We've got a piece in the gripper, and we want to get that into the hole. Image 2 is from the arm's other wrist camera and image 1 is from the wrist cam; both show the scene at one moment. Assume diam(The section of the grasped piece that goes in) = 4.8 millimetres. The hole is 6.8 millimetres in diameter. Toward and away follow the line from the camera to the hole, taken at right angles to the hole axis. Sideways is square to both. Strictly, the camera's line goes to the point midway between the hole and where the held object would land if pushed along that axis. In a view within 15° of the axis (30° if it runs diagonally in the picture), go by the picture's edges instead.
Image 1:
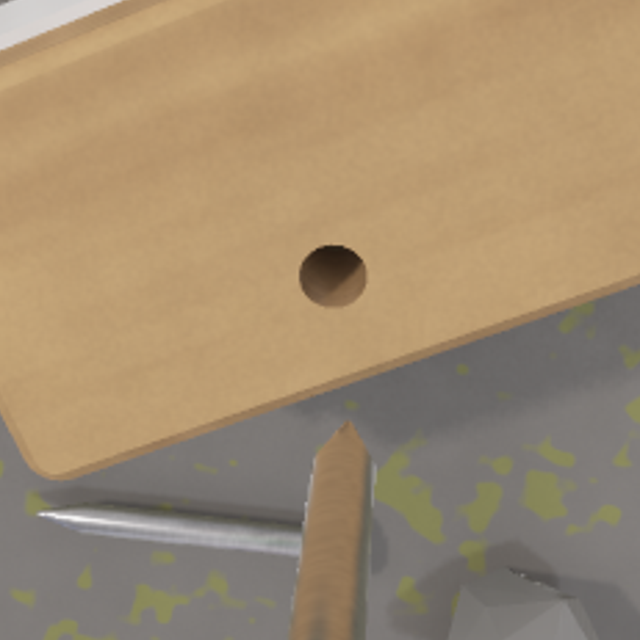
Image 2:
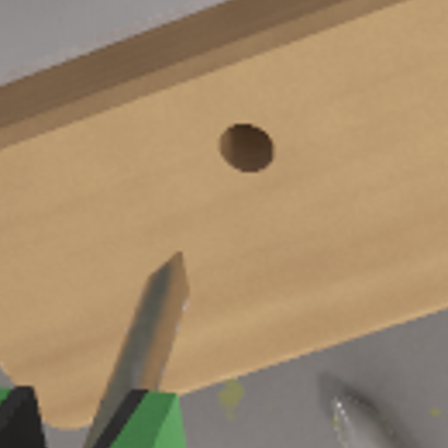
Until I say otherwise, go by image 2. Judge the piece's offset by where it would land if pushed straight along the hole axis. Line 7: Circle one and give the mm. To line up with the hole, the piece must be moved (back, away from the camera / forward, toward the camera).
Back, away from the camera, 1 mm

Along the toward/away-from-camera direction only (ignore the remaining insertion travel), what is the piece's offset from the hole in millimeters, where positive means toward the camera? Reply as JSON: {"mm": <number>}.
{"mm": 1}

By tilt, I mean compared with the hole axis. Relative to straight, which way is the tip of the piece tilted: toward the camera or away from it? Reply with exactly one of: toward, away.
away

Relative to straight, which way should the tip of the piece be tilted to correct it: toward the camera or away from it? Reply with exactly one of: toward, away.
toward

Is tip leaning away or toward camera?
away

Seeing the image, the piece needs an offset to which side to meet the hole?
The right

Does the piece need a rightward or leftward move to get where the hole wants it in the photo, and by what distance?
Rightward, 2 mm

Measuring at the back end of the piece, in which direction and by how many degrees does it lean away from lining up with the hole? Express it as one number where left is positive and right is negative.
-2°
